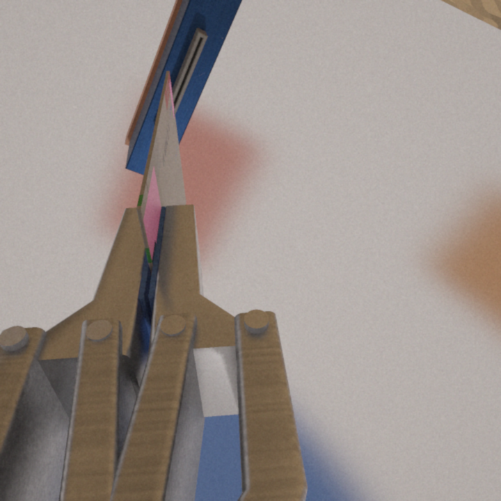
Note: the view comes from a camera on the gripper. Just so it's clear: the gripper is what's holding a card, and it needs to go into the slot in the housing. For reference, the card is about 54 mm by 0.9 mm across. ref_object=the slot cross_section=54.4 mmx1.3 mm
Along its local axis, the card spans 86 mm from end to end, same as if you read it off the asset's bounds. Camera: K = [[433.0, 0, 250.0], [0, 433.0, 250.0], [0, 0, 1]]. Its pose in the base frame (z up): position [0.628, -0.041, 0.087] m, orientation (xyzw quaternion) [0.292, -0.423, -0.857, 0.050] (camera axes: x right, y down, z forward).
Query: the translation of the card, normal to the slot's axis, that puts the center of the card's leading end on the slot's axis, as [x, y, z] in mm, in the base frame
[-2.2, -0.5, -2.2]
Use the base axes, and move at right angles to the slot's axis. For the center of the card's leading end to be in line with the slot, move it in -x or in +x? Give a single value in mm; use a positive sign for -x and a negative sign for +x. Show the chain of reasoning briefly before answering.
Move right ≈ 3.0 mm, along [-0.88, -0.18, -0.45]
Move away from the camera ≈ -0.9 mm, along [-0.44, -0.09, 0.90]
x: 3.0 × -0.88 + -0.9 × -0.44 = -2.2 mm
Answer: 2.2
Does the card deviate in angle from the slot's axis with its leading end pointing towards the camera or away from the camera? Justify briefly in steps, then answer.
Leading end at [177, 142]
30 mm back along its center line: [172, 182]
If it were straight, that would be at [179, 177]
The difference has a component of 4.1 px away from the camera
At about 2.69 px/mm, that's 4.1 / 2.69 = 1.5 mm
Its rear end leans asin(1.5 / 30) = 3° that way, so its leading end points towards the camera
Answer: towards
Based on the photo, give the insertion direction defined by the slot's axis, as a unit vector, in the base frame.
[-0.20, 0.98, 0.00]
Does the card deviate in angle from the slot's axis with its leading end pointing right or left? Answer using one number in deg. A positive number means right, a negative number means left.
5
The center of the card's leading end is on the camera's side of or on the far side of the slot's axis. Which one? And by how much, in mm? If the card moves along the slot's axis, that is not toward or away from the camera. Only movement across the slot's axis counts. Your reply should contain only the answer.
far side, 0.9 mm
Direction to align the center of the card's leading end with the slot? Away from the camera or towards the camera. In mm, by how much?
towards, 0.9 mm
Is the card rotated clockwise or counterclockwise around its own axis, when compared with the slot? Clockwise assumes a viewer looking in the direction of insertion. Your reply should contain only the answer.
counterclockwise
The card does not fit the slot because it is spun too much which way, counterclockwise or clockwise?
counterclockwise
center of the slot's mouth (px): [180, 90]
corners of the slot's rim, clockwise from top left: [199, 39], [202, 40], [162, 136], [160, 135]
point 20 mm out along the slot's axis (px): [181, 103]
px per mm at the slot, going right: 2.0
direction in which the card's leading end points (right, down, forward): [-0.08, -0.64, 0.77]
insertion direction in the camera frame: [-0.16, -0.59, 0.79]
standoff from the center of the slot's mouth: 64.1 mm
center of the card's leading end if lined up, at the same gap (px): [184, 139]
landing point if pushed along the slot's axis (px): [174, 92]
